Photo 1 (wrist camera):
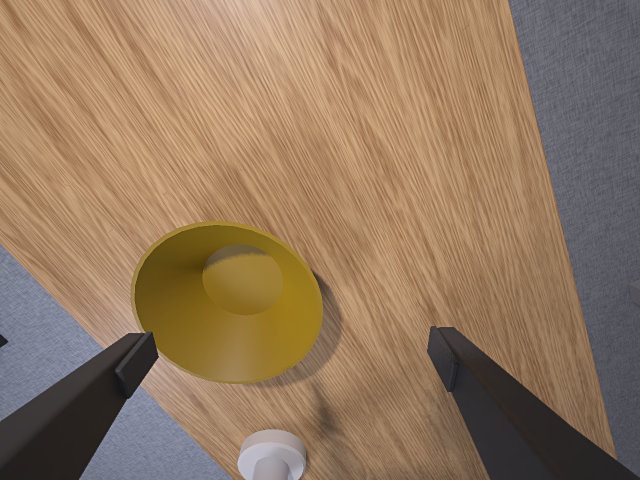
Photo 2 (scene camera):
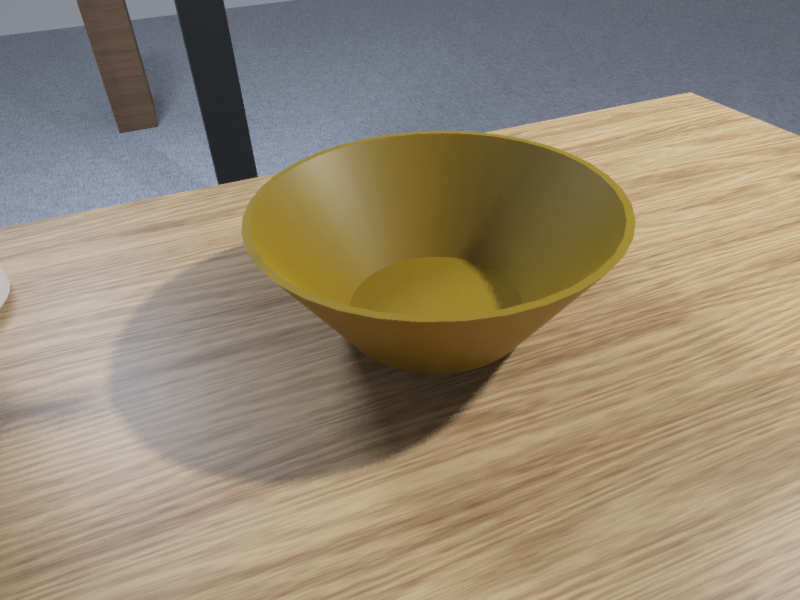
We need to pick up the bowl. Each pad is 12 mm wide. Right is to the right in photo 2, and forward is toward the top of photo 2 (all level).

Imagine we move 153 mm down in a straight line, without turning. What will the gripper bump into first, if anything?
The bowl
